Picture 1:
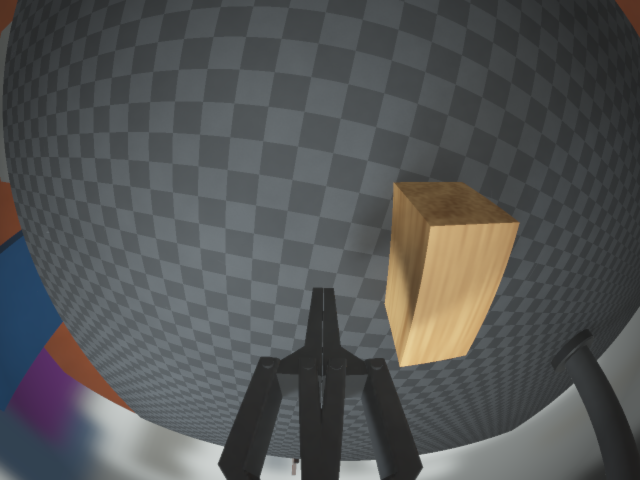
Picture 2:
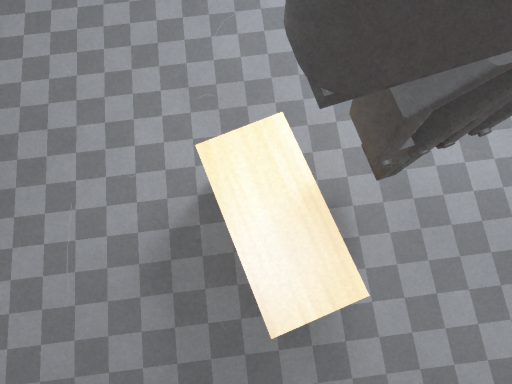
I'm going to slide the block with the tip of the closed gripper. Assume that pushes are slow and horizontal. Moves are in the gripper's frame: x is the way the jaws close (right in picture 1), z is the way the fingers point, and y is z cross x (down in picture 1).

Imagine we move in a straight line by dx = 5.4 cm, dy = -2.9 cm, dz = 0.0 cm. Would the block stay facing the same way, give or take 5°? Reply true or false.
false
